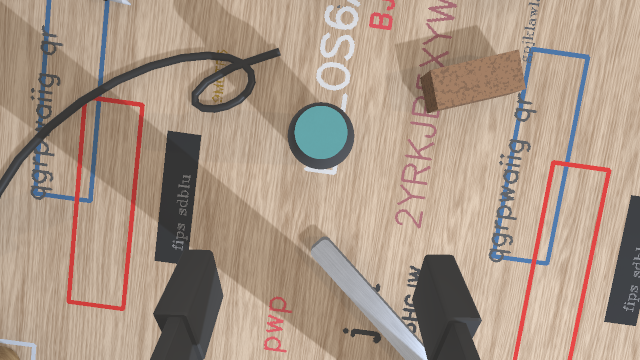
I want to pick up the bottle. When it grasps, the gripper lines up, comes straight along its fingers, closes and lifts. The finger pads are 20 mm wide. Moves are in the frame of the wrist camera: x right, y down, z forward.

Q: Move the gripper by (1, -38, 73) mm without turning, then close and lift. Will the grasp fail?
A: Yes

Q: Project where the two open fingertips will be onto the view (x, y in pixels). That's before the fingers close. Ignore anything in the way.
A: (262, 166) and (378, 168)

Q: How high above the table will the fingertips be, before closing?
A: 94 mm

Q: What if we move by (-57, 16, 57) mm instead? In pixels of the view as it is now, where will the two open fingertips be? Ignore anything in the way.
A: (140, 272) and (268, 275)

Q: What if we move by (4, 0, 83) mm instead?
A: (271, 232) and (381, 234)

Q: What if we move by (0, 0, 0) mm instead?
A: (218, 274) and (417, 278)

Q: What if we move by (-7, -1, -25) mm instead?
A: (159, 300) and (420, 305)
